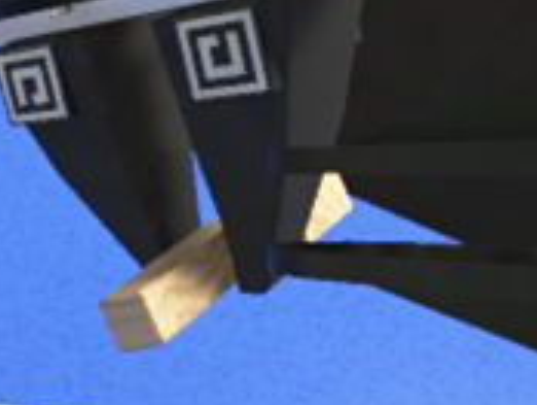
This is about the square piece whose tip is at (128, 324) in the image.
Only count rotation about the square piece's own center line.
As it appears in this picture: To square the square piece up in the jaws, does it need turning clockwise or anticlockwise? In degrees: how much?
clockwise, 12°

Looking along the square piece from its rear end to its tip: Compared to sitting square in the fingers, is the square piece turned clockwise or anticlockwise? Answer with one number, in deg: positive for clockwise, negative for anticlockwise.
12

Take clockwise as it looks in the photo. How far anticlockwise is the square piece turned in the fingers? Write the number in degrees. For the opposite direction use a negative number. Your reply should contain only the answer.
12
